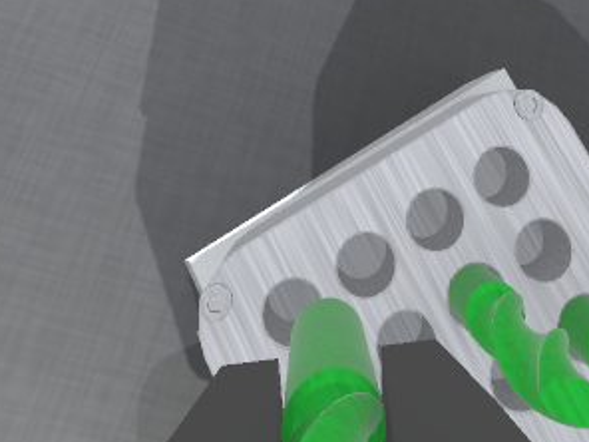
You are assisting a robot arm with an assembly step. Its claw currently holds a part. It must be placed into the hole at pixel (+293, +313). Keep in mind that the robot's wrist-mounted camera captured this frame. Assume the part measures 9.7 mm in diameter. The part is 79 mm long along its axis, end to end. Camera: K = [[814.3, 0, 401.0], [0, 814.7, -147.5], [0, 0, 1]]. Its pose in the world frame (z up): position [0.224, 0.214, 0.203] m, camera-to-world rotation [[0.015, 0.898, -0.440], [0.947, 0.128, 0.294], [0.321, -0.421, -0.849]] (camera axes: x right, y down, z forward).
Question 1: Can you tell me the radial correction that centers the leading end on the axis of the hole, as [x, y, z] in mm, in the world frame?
[4.1, -4.9, -1.7]
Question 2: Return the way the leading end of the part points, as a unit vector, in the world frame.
[-0.13, 0.22, -0.97]
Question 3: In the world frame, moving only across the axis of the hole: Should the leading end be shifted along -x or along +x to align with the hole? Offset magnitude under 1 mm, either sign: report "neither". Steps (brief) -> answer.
Move right ≈ -5.1 mm, along [0.00, 0.98, 0.22]
Move down in the image ≈ 4.1 mm, along [0.99, 0.03, -0.13]
x: -5.1 × 0.0 + 4.1 × 0.99 = 4.1 mm
Final answer: +x
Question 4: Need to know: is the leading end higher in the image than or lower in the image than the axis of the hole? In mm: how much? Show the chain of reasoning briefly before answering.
Leading end at [327, 337], hole at [293, 313]
Gap along the axis ≈ 37.2 mm
Pushed straight in, it lands at [323, 286]
Its miss has a component of 26.5 px up in the image
Scale that way ≈ 6.44 px/mm
Offset = 26.5 / 6.44 = 4.1 mm
Final answer: Higher, 4.1 mm
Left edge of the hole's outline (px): [262, 313]
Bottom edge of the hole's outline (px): [291, 347]
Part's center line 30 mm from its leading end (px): [332, 411]
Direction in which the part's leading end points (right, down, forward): [-0.10, 0.32, 0.94]
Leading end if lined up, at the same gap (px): [286, 374]
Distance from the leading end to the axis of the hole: 6.6 mm
